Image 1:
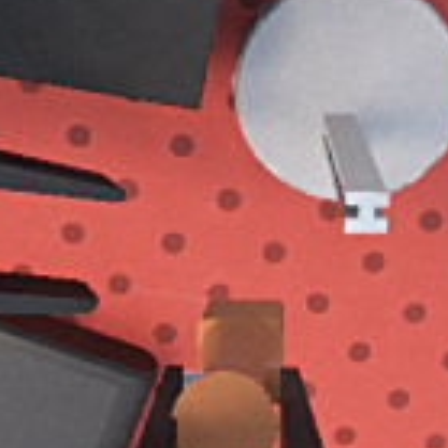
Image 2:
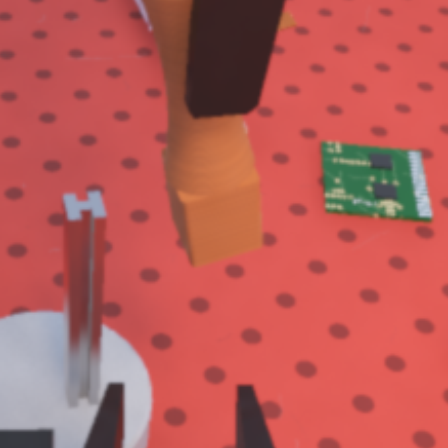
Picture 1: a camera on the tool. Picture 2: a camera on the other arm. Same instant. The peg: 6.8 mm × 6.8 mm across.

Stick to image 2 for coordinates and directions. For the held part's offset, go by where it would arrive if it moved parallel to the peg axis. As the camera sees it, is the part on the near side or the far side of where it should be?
the near side
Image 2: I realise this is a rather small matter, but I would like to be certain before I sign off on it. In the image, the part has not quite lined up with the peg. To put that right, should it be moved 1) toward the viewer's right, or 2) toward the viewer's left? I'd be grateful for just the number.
2
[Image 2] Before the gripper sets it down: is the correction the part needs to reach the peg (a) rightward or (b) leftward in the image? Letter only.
b
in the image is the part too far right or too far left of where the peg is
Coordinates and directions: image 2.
too far right
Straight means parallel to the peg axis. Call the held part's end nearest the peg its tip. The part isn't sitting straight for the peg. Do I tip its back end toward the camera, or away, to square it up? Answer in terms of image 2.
Away
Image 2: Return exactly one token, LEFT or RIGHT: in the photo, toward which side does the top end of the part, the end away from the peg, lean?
LEFT
